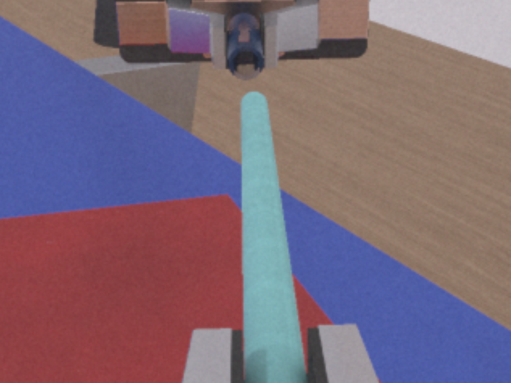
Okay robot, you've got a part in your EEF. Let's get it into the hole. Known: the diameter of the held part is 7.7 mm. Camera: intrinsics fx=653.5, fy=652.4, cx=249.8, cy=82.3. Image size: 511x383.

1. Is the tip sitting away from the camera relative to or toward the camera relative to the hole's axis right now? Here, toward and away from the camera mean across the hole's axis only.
toward

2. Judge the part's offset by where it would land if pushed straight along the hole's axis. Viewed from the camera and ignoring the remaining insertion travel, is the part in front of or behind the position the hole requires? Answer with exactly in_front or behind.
in_front

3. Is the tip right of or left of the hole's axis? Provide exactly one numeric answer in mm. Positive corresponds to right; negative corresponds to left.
2

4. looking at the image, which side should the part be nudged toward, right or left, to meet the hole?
left

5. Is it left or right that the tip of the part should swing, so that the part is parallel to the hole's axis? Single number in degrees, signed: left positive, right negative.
0

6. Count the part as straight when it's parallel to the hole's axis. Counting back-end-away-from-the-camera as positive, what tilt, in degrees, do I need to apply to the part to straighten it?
5 degrees

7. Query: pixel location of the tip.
(254, 104)

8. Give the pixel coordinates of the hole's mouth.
(246, 63)

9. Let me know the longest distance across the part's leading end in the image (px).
26 px

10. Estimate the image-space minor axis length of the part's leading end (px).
25 px

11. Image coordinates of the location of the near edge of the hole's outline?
(245, 51)

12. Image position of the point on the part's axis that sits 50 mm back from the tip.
(259, 172)

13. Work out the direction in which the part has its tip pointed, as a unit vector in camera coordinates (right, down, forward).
[-0.02, -0.27, 0.96]

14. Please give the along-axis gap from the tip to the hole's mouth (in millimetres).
52 mm

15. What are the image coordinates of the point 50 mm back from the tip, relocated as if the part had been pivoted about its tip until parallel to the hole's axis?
(261, 188)

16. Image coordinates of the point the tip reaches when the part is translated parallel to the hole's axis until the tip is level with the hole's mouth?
(249, 51)

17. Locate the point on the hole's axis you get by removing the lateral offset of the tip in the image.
(249, 119)
